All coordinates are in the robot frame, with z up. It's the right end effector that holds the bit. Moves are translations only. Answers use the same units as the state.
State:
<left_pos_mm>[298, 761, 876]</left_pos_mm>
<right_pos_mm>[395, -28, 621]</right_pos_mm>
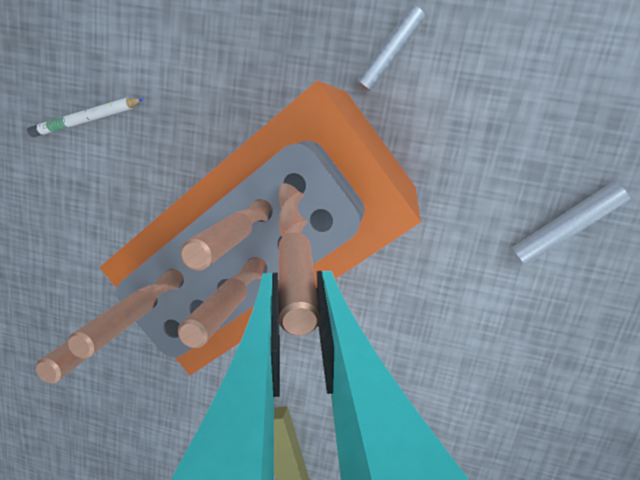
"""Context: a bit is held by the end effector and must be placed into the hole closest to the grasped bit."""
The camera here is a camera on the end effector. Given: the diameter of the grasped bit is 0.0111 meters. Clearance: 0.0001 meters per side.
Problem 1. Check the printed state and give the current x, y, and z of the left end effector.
[298, 761, 876]
